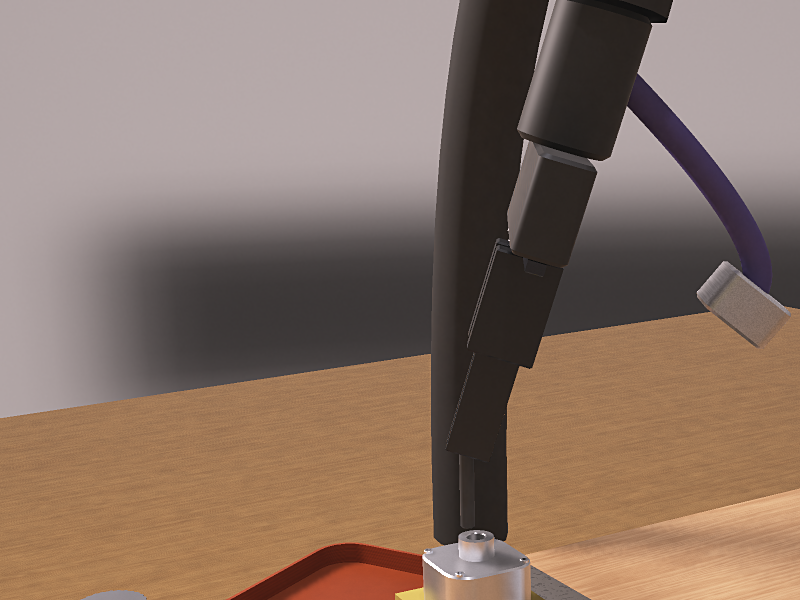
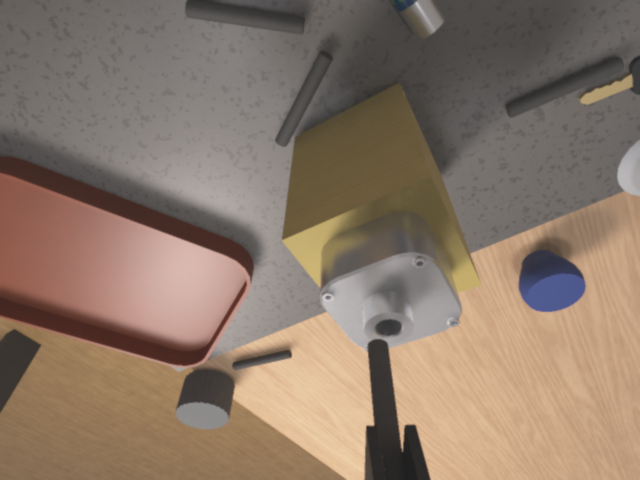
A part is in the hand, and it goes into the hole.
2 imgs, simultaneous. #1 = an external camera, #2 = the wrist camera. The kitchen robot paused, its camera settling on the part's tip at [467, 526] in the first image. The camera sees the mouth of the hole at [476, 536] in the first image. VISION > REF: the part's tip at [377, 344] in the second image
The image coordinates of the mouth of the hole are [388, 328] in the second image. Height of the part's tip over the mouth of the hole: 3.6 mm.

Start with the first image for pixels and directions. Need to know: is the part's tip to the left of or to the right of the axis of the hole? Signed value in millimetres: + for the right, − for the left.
-3.9
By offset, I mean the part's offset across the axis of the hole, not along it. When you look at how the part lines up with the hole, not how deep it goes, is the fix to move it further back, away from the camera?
No
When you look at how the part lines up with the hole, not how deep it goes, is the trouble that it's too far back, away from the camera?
Yes
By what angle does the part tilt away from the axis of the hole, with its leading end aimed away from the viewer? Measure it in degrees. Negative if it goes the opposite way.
0
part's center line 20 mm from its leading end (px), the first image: [467, 488]
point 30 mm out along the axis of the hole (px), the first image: [474, 478]
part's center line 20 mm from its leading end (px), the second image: [383, 395]
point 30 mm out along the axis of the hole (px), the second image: [399, 408]
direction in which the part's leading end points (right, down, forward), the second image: [0.01, -0.63, 0.77]
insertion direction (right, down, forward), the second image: [0.01, -0.64, 0.76]
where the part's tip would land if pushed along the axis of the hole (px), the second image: [376, 335]
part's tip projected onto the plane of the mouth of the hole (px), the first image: [468, 533]
